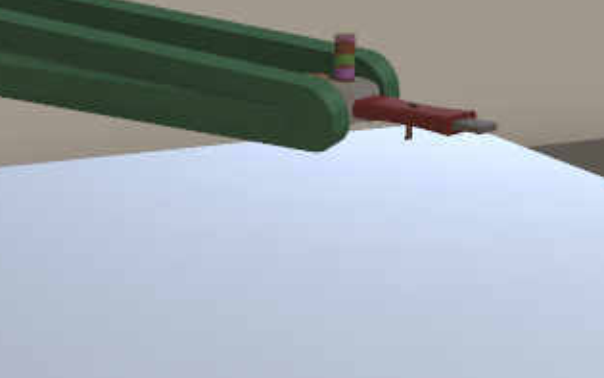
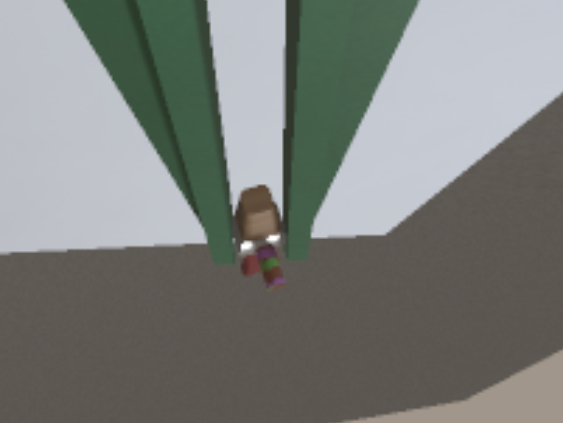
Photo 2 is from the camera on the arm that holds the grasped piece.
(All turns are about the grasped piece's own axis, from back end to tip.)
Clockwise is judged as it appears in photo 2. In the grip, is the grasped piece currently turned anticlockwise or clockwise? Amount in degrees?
14° anticlockwise
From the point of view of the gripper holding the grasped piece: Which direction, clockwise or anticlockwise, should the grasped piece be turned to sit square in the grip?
Clockwise
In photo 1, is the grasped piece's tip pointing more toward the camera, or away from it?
Toward
